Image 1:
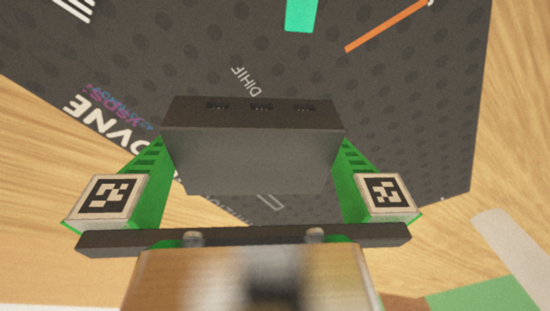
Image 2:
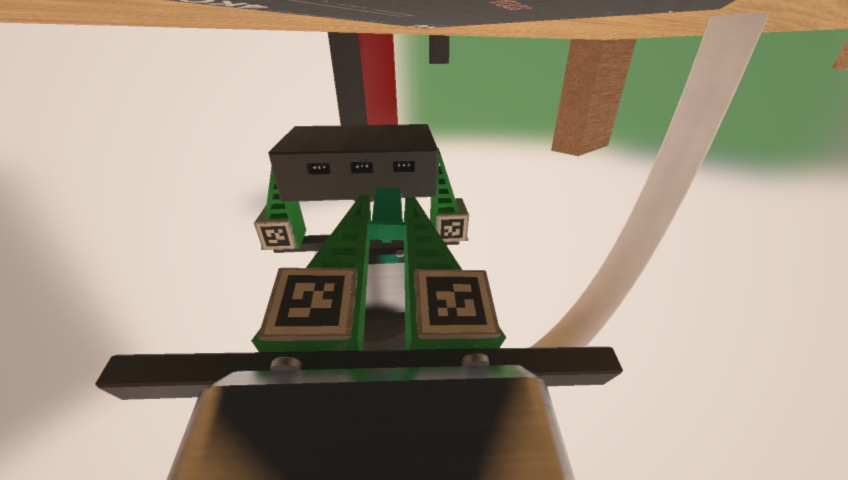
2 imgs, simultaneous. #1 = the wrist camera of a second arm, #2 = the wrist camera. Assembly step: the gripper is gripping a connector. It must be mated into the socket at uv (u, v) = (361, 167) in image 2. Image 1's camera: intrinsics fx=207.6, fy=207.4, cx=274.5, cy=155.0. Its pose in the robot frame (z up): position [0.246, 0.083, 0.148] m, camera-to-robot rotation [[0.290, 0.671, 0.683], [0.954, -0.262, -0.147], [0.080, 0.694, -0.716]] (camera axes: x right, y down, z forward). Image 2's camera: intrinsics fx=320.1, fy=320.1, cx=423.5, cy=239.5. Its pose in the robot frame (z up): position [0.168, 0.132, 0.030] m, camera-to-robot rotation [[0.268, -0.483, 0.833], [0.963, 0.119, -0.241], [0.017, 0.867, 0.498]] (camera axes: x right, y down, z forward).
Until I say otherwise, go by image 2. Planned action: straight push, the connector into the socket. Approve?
No. Roll the connector 4° counterclockwise, as seen from its rear end. Shift the connector 10.9 mm left and 3.0 mm farther from the camera. Then push it straight in.
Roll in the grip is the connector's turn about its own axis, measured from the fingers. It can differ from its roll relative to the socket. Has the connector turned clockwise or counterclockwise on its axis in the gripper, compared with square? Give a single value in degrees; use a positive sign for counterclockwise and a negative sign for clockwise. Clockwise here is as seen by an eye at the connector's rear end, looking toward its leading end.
0
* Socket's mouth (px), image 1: [261, 106]
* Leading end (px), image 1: [298, 29]
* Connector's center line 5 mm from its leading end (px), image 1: [300, 11]
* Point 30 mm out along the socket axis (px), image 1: [263, 25]
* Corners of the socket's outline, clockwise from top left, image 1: [250, 102], [272, 103], [273, 109], [250, 109]
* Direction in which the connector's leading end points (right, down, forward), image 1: [-0.06, 0.68, 0.73]
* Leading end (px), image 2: [387, 192]
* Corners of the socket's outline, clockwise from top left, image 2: [349, 162], [372, 161], [373, 172], [351, 173]
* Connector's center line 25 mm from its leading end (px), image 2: [387, 229]
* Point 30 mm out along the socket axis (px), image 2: [355, 197]
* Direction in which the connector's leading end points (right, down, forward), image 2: [-0.08, -0.54, 0.84]
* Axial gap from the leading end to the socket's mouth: 29.0 mm
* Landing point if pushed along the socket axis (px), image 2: [388, 164]
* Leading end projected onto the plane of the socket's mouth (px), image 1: [287, 105]
